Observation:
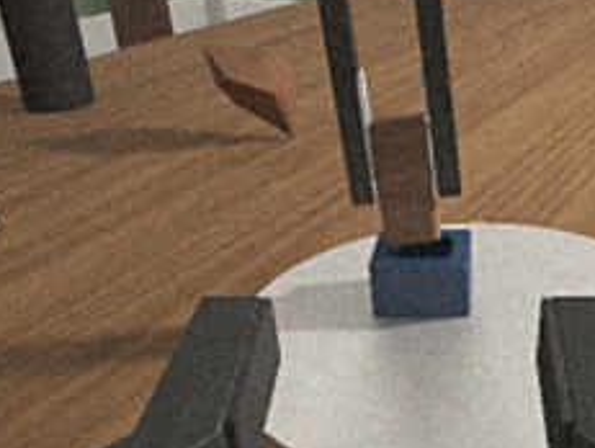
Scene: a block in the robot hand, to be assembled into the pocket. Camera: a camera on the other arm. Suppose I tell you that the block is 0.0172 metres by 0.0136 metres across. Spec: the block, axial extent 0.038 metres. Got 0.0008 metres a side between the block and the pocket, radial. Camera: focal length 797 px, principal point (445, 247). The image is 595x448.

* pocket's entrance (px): (421, 246)
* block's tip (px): (413, 235)
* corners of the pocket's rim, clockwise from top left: (395, 236), (452, 236), (450, 257), (389, 257)
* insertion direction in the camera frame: [0.04, 0.90, 0.44]
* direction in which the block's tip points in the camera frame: [0.11, 0.89, 0.44]
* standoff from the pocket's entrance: 3 mm
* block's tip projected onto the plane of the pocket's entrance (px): (414, 244)
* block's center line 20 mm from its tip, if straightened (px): (410, 176)
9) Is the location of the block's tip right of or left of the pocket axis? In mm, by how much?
2 mm left
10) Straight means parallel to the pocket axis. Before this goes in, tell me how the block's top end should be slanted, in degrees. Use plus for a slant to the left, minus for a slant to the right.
-4°
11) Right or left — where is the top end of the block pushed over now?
It is pushed over to the left.
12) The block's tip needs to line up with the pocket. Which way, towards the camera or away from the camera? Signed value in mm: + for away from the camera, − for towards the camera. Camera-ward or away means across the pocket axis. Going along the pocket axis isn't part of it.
-2
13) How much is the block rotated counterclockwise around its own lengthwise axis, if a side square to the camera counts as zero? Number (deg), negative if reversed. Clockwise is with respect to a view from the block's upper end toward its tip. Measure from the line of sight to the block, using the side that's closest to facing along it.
-7
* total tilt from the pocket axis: 4°
